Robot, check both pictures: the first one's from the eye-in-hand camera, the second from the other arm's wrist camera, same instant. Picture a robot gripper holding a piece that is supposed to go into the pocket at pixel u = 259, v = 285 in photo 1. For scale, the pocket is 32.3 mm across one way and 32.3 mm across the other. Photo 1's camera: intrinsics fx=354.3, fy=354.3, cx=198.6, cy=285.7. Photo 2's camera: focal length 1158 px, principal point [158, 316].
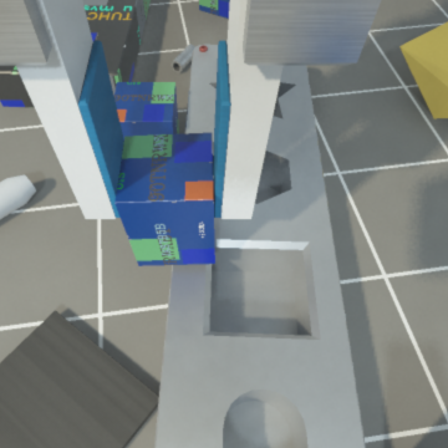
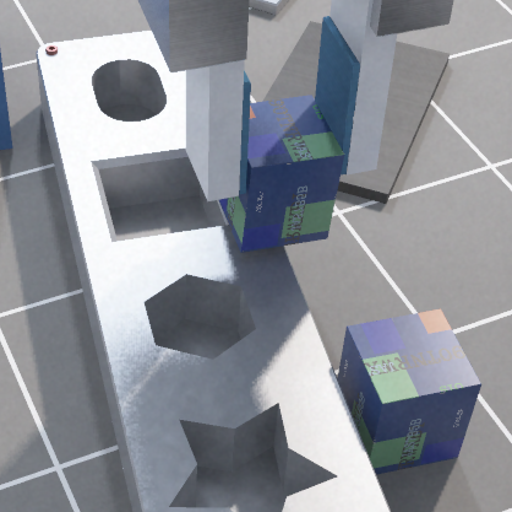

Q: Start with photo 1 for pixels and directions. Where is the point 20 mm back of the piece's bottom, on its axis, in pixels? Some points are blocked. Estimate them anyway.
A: [171, 194]
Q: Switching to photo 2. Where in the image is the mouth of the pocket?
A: [160, 191]
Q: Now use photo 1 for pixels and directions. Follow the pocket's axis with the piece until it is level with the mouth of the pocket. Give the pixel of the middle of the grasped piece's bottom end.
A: [178, 237]
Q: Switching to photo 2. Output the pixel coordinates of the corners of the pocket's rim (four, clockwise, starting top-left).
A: [98, 164], [201, 149], [226, 220], [117, 236]
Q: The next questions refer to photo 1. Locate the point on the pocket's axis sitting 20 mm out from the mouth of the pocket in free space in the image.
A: [269, 252]
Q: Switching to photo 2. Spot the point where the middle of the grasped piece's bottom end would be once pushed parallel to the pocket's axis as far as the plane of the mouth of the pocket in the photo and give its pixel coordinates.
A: [269, 219]
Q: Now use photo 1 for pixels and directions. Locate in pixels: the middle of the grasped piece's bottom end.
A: [177, 234]
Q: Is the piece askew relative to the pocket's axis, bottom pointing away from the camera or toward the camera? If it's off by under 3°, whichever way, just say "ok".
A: ok
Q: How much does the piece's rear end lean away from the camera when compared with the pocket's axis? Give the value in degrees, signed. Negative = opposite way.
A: 1
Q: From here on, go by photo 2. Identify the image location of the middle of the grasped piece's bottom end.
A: [270, 215]
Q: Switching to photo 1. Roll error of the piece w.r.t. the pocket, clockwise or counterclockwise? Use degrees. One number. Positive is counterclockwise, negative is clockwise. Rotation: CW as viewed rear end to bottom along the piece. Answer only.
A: 3
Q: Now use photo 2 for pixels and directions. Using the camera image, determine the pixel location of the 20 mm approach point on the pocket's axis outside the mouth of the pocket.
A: [160, 139]
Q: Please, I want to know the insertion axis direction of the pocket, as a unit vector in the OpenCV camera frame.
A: [0.00, 0.67, 0.74]
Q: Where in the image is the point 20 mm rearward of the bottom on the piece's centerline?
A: [277, 162]
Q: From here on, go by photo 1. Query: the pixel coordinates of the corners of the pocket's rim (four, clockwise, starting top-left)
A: [212, 243], [304, 246], [313, 333], [209, 329]
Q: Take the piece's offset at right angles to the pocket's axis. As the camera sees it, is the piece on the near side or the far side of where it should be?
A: the far side
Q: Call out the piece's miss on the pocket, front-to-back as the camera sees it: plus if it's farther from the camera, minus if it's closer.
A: +17.9 mm
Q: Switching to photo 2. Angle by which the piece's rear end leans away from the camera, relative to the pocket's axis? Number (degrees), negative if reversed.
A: 0
